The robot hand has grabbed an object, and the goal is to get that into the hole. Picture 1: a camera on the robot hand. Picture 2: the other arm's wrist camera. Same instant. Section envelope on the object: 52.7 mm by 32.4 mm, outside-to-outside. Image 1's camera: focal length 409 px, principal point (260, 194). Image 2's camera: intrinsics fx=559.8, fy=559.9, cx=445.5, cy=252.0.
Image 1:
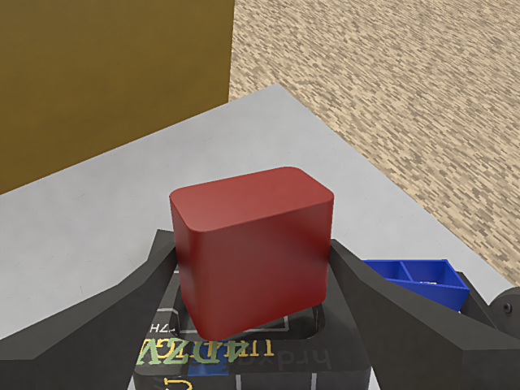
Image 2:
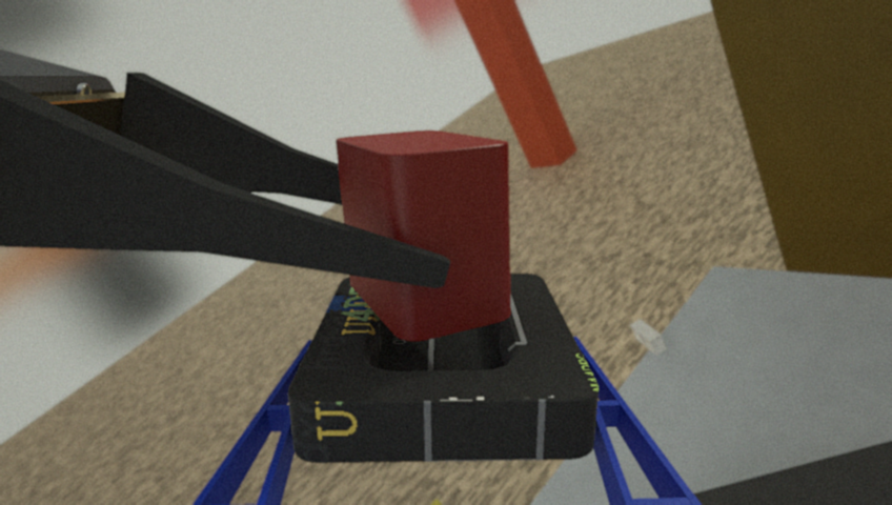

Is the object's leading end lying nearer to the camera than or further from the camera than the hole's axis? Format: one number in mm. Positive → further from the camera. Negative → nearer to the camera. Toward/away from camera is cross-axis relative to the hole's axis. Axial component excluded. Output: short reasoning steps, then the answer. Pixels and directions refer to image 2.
Image 2: leading end at (424, 297), hole at (440, 319)
Image 1: leading end at (253, 294), hole at (247, 303)
Let g be the gap along the axis, d the offset away from image 2's camera, and s the offset to the right in image 2
s ≈ -4.6 mm
In image 2 it looks 6.4 mm out along the axis: 0.91 g + 0.41 d + 0.01 s = 6.4
In image 1 it looks 2.5 mm across the axis (right is positive): -1.0 d + 0.01 s = 2.5
Solving: g = 8.2 mm, d = -2.5 mm
=> -2.5
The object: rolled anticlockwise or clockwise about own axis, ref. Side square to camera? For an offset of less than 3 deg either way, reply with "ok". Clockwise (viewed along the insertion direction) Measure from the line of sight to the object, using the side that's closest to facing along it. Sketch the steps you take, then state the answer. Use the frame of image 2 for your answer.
Across its leading end, its midline runs from (370, 308) to (473, 286)
Square to the camera, that would run from (368, 301) to (479, 293)
So it's rolled about 21° anticlockwise
=> anticlockwise
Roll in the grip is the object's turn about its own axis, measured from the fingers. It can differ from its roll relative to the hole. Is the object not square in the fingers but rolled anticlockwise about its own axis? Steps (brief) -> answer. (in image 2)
Across its leading end, its midline runs from (370, 308) to (473, 286)
Square in the fingers, that would run from (368, 300) to (479, 294)
So it's rolled about 24° anticlockwise
=> yes
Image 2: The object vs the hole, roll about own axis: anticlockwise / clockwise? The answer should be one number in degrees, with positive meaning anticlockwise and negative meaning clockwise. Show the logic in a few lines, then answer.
Across its leading end, its midline runs from (370, 308) to (473, 286)
Matched to the hole, that would run from (368, 300) to (479, 294)
So it's rolled about 24° anticlockwise
=> 24
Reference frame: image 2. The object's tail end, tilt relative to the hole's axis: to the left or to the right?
left
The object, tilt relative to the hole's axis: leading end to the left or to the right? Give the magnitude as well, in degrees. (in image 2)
2 deg right
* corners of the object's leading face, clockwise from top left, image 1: (178, 289), (291, 255), (332, 299), (203, 346)
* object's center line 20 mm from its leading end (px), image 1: (252, 253)
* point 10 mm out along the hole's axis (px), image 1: (247, 283)
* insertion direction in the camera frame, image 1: [0.01, 0.90, 0.43]
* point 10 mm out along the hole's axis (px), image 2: (439, 288)
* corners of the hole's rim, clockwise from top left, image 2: (386, 285), (493, 284), (514, 365), (365, 367)
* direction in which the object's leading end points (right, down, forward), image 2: [0.05, 0.95, 0.30]
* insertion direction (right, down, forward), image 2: [0.01, 0.95, 0.30]
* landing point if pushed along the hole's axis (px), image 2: (424, 323)
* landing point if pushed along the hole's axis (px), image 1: (254, 310)
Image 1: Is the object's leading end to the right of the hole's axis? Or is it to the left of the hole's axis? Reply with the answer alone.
right
